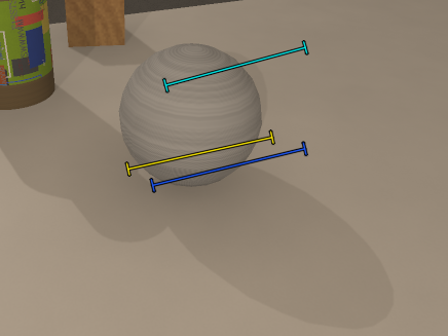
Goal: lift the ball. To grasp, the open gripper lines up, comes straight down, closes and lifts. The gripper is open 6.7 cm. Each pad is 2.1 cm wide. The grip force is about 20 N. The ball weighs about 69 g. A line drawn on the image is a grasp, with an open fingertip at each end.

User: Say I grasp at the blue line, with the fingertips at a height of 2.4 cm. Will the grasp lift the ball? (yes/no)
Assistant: no
